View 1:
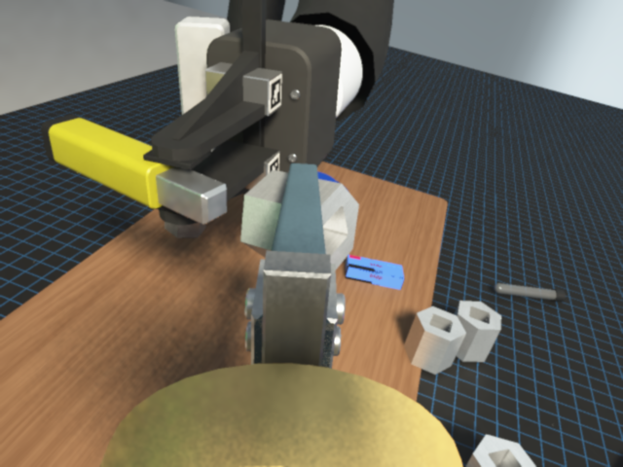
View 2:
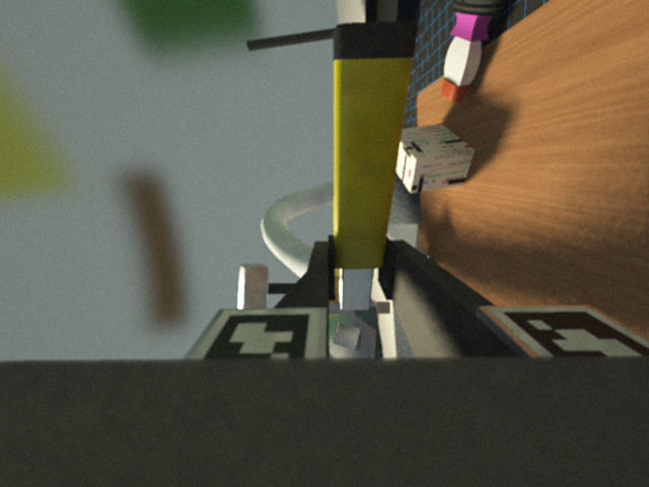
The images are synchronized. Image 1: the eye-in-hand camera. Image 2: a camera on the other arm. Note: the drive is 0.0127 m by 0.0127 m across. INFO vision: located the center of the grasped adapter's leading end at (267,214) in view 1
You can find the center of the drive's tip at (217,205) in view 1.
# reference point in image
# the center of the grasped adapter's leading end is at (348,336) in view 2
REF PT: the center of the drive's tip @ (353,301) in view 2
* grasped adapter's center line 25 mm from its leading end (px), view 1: (327,229)
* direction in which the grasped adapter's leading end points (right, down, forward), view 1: [-0.82, -0.22, 0.52]
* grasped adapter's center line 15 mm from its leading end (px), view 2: (343,353)
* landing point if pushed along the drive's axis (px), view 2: (349,308)
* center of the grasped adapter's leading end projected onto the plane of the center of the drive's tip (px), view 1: (225,196)

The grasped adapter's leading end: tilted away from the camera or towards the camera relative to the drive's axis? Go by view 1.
away

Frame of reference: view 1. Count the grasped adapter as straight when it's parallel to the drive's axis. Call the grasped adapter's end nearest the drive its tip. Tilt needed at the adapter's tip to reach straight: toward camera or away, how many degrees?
Toward, 4°

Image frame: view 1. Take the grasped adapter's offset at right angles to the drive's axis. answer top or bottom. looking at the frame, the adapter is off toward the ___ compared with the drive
top

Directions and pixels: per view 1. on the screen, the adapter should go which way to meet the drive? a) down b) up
a

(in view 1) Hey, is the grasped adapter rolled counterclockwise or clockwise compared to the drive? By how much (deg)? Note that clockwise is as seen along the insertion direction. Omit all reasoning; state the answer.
counterclockwise, 13°

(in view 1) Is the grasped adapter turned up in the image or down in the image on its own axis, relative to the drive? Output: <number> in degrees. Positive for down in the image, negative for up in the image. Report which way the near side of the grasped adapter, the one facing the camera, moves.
13

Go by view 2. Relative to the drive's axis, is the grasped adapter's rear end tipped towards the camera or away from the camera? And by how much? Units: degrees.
towards, 2°

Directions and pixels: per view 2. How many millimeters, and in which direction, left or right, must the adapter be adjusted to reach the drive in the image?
2 mm, right

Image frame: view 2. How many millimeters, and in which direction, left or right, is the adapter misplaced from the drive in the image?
2 mm, left
